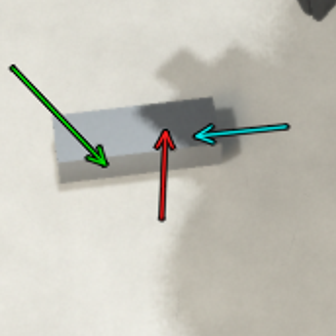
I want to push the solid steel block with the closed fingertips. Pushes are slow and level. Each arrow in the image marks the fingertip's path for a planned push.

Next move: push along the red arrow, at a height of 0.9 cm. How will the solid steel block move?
It slides, and turns counterclockwise by about 30° (seen from above).

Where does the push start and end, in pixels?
From (161, 218) to (165, 131)
